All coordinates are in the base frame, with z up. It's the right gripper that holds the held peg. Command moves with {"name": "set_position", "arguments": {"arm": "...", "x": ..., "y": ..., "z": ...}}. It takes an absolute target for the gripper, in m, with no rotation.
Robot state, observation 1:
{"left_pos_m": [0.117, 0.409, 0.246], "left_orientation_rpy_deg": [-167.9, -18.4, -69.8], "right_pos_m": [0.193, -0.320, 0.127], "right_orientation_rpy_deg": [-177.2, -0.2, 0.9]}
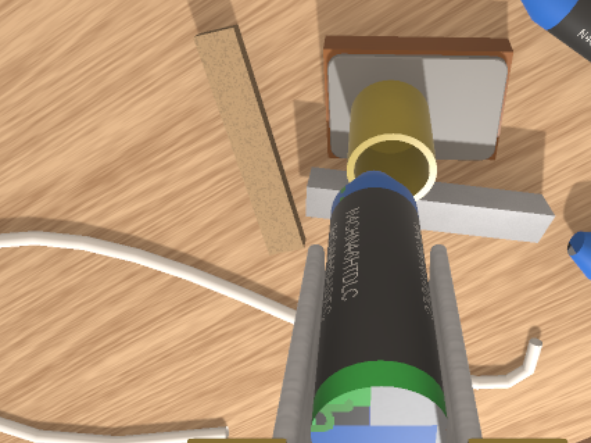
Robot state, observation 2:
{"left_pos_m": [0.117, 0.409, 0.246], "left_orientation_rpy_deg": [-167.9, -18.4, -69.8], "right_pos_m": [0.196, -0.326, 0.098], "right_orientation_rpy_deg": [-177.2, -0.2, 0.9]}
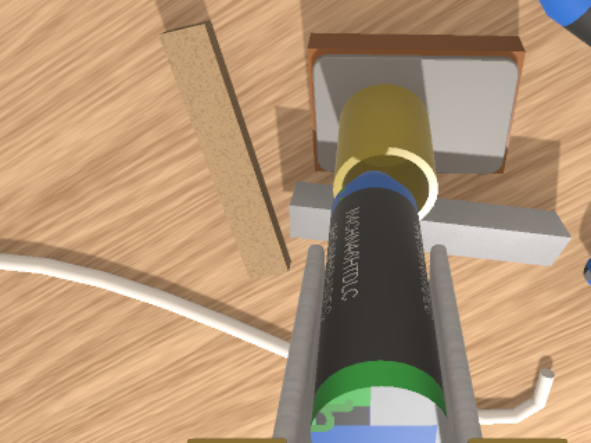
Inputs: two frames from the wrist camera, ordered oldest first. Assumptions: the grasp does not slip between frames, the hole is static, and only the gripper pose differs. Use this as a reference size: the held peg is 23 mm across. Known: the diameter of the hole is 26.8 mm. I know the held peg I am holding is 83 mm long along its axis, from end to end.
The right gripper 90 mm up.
{"name": "set_position", "arguments": {"arm": "right", "x": 0.196, "y": -0.326, "z": 0.188}}

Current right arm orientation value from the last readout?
[-177.2, -0.2, 0.9]
